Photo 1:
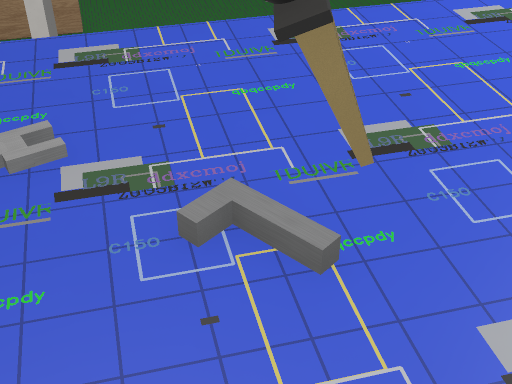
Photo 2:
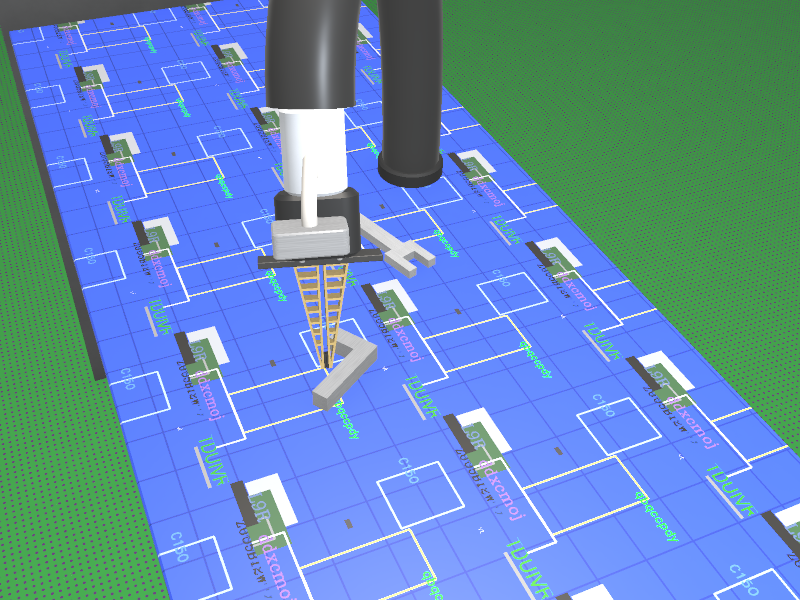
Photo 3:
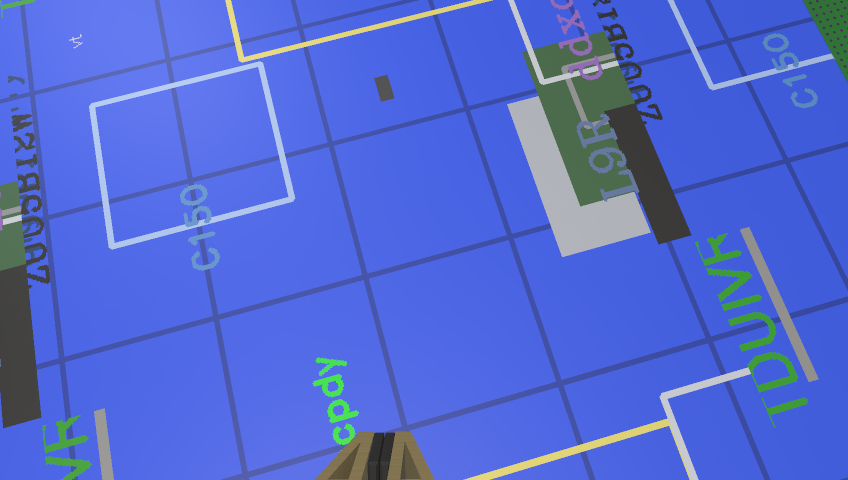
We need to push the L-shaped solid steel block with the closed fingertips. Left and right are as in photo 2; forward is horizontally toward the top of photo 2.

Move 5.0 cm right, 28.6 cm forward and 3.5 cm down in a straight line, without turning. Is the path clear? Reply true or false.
true
